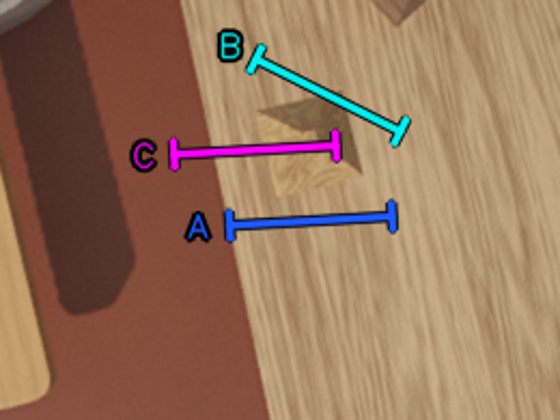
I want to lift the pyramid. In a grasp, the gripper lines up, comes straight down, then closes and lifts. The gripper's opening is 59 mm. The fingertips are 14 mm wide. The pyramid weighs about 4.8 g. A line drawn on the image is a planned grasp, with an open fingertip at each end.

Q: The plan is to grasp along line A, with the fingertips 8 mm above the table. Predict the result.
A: The fingers miss it, and close on air.
